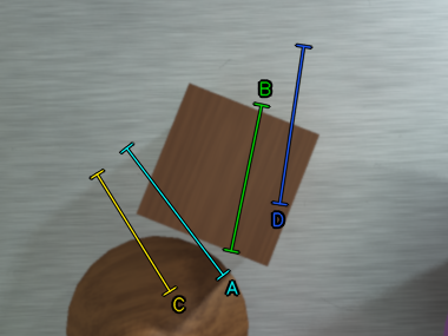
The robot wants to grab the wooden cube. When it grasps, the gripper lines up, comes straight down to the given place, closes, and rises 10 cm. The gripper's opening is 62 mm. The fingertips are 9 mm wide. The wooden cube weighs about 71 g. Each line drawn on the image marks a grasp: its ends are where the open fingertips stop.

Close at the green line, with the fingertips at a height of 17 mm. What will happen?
It's held firmly, and lifts cleanly.
